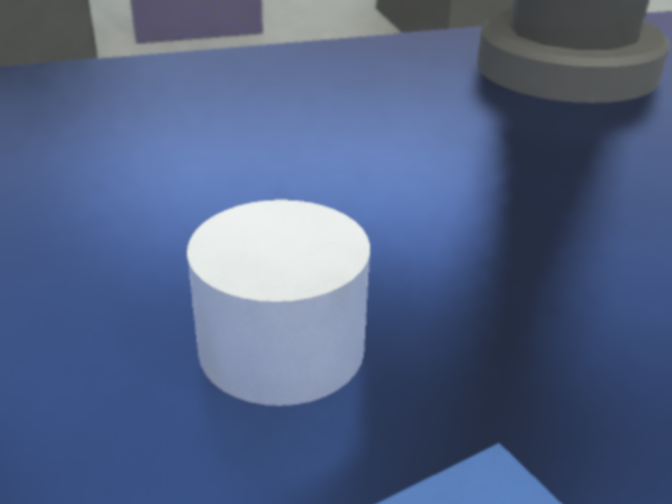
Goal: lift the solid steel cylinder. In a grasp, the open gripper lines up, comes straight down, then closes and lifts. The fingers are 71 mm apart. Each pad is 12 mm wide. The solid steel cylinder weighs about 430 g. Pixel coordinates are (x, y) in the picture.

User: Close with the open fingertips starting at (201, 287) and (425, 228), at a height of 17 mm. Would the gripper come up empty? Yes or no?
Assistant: Yes
